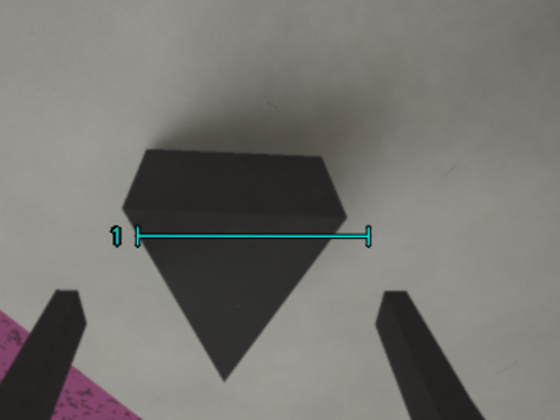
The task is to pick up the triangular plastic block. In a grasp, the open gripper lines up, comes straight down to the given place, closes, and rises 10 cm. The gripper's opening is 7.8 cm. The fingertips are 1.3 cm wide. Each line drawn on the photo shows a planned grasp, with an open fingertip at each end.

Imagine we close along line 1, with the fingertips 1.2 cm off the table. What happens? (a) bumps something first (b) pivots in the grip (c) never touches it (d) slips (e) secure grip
e
